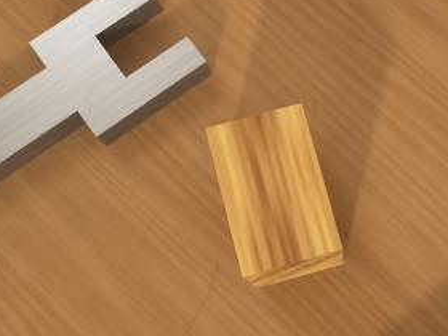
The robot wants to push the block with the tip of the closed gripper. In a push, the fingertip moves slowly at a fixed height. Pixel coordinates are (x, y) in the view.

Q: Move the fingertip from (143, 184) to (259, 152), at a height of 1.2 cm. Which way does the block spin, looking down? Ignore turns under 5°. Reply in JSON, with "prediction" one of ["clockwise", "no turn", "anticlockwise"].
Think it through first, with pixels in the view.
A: In the view, it goes mostly right.
The center of mass is at (278, 200).
The push's line passes above the center of mass.
Pushing right, above the center of mass, turns it clockwise.
Answer: {"prediction": "clockwise"}
